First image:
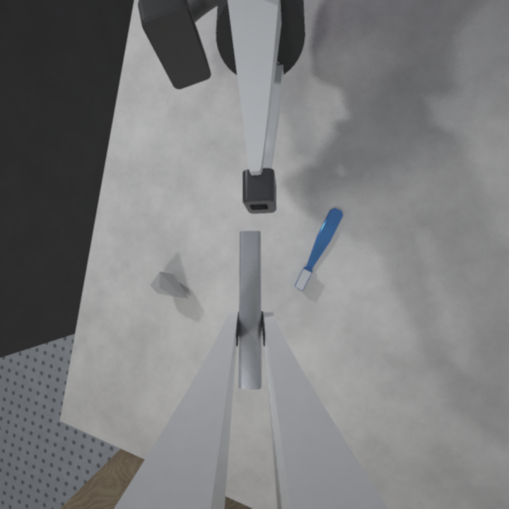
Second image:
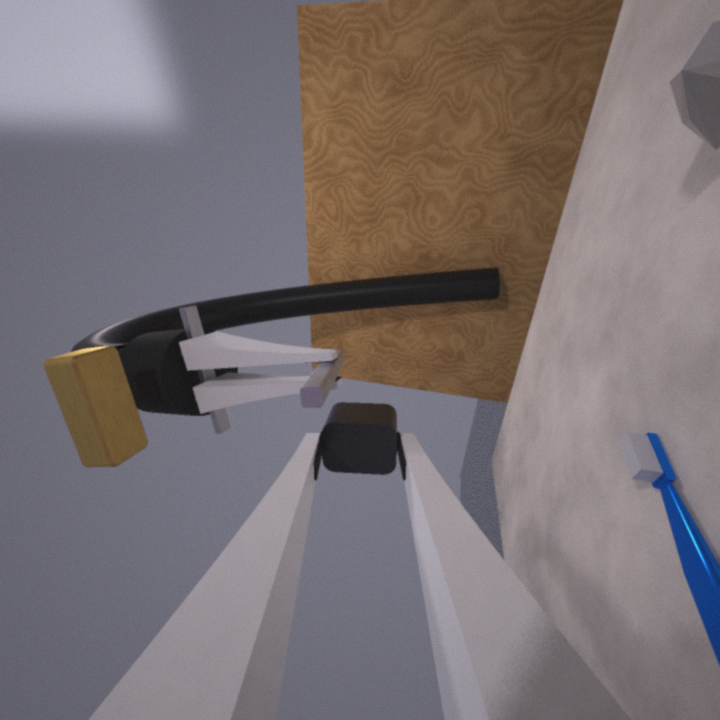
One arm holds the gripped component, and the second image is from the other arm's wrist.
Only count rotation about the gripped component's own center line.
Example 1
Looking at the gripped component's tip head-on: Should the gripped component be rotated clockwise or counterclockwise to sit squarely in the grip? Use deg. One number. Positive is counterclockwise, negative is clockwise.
6
